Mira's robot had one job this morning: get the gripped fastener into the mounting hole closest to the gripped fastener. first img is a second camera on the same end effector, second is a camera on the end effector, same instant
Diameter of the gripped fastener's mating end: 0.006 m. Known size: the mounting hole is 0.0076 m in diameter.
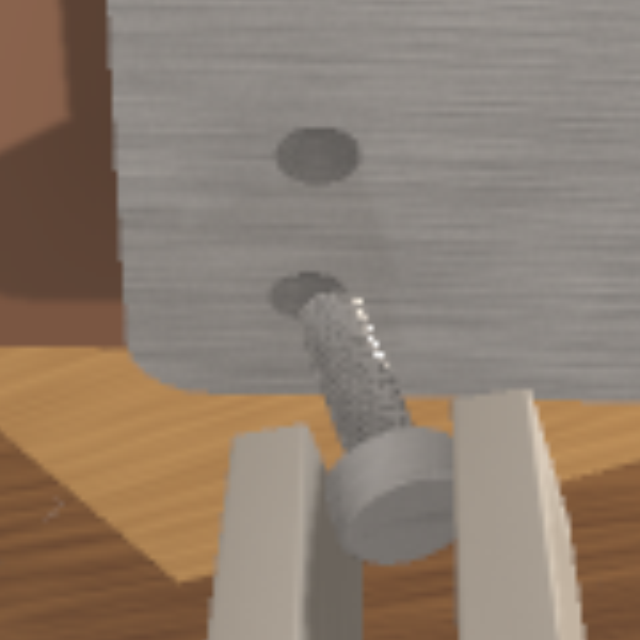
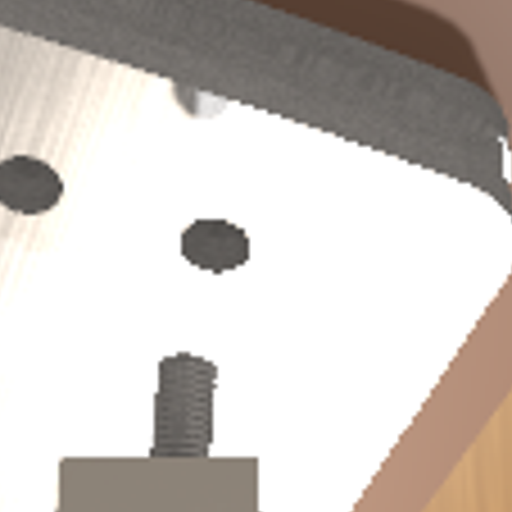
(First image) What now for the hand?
Tilt the gripped fastener's back end 16° left and 6° to the far side, pivoting on its leading end. Move the gripped fastener 1.0 mm left and 0.9 mm to the near side. Then push it straight in.
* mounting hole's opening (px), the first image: (318, 155)
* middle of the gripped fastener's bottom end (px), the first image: (330, 314)
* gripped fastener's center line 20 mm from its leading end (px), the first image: (402, 498)
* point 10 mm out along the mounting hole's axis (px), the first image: (318, 243)
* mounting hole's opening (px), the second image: (215, 245)
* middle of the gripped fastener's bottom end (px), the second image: (187, 366)
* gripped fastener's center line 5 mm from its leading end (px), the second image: (183, 413)
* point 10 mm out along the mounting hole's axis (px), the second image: (206, 312)
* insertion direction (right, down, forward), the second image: [0.09, -0.80, 0.60]
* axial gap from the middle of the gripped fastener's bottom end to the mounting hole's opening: 16.8 mm
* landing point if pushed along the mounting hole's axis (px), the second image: (203, 249)
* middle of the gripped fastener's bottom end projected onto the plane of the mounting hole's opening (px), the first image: (328, 162)
